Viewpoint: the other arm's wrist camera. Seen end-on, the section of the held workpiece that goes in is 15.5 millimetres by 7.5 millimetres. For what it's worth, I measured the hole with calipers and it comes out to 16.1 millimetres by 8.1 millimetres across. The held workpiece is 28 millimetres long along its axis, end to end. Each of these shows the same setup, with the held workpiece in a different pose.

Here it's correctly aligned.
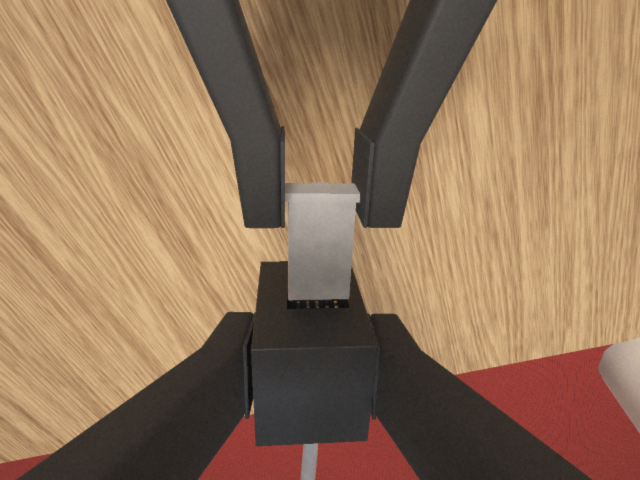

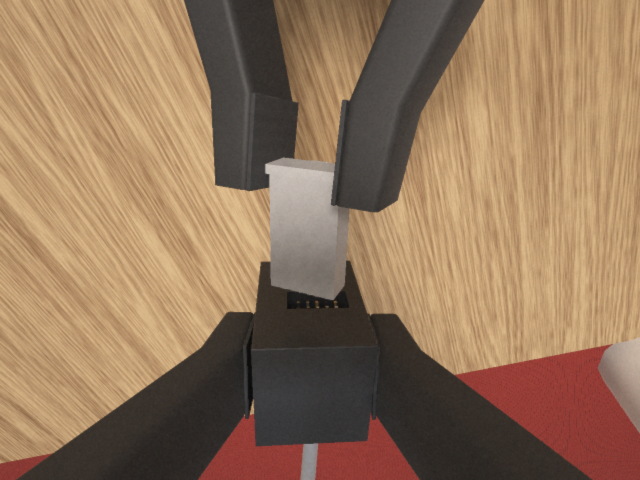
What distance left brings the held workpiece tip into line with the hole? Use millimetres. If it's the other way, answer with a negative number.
-2.5
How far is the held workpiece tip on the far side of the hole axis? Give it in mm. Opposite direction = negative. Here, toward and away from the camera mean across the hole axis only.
-9.5

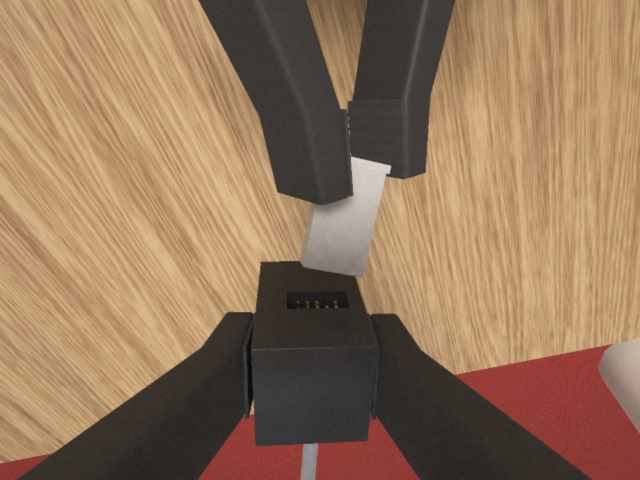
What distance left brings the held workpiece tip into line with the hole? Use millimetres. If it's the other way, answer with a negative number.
3.1
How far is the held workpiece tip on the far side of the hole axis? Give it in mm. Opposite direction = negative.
0.4

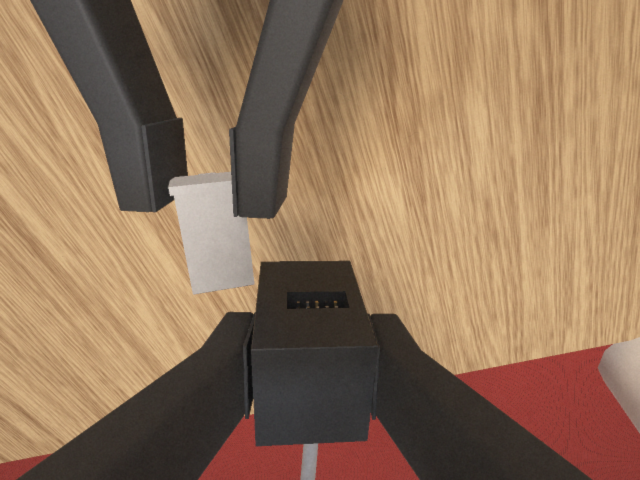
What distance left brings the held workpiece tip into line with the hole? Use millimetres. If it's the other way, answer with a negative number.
-24.5
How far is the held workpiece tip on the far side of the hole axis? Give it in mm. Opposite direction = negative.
4.4

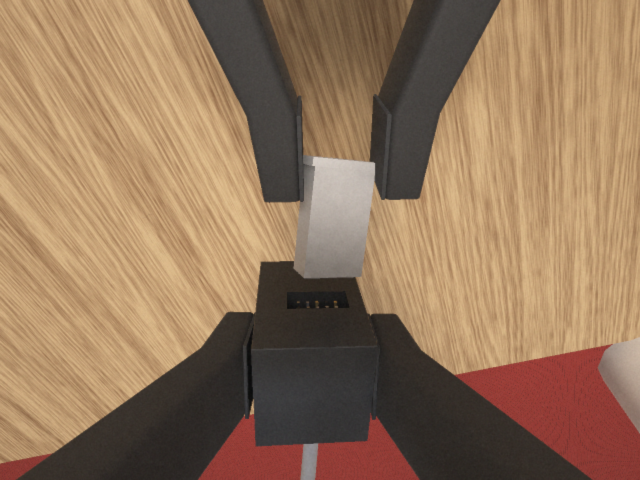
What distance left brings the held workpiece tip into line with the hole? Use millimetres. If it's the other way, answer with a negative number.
2.3
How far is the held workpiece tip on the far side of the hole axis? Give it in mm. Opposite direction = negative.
-1.6

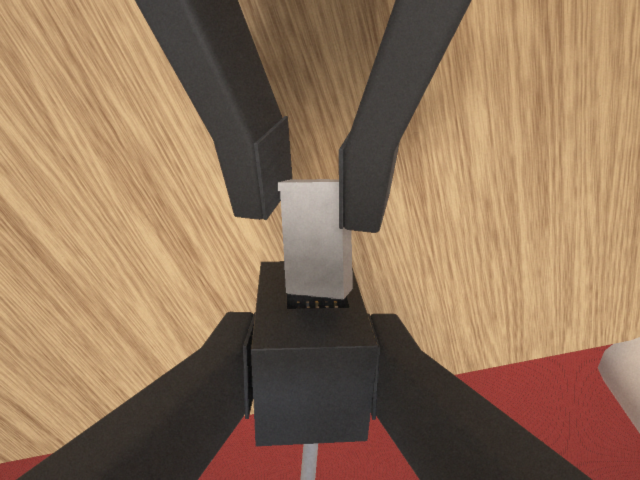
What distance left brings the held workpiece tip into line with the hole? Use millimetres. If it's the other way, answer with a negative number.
0.5
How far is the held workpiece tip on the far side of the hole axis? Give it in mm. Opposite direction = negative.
-1.7

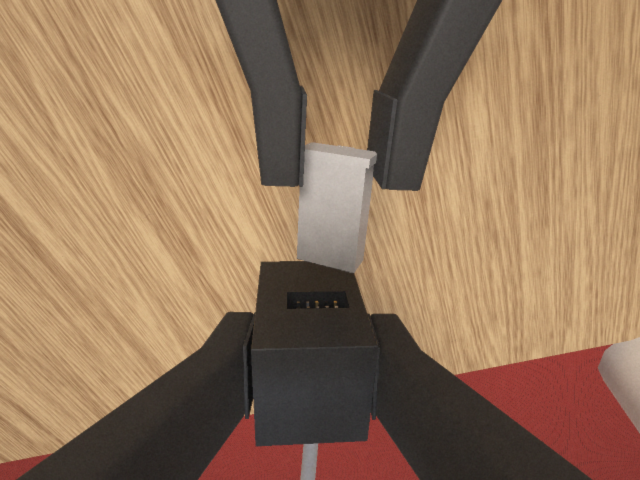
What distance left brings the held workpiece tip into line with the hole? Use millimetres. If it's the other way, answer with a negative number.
2.9
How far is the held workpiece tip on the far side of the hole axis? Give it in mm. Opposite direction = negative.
1.7

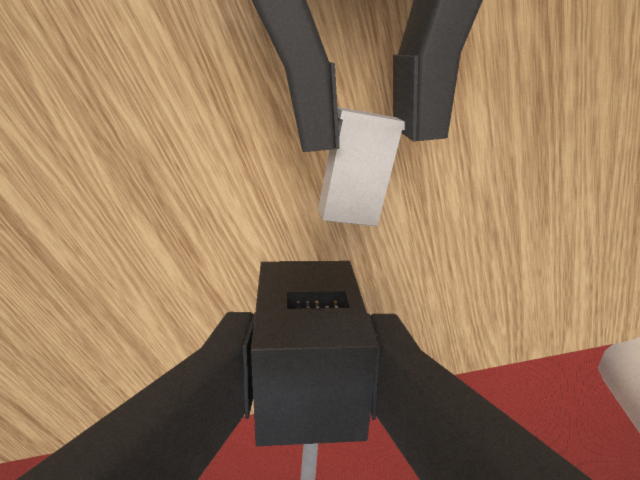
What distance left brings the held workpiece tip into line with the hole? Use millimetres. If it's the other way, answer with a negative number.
6.9
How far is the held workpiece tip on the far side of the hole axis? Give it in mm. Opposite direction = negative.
14.2
